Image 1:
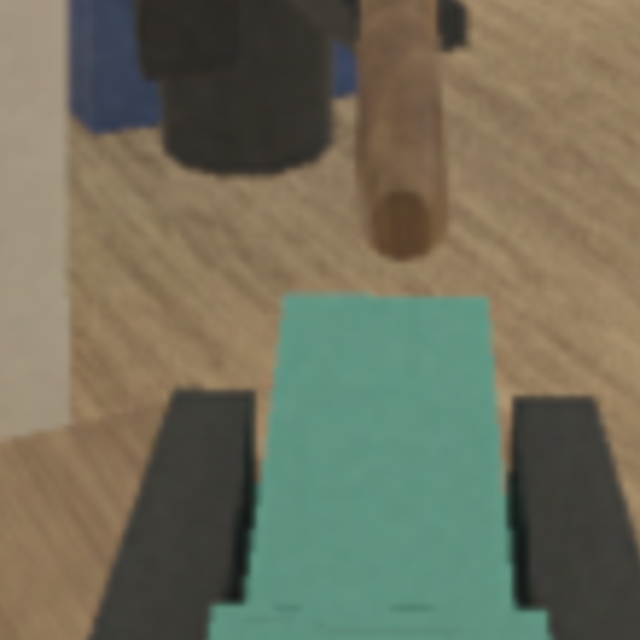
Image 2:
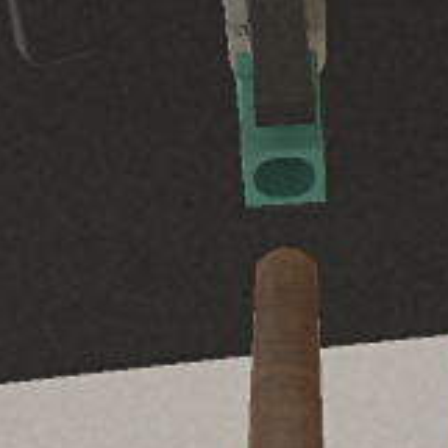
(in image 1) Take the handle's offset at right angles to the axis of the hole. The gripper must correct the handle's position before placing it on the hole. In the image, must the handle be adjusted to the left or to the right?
To the left
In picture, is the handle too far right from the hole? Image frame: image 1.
Yes
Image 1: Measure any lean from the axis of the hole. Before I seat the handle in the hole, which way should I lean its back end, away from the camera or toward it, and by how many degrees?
Away from the camera, by 3 degrees.
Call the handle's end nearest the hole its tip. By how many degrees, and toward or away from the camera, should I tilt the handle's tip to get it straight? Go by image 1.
3 degrees, toward the camera.
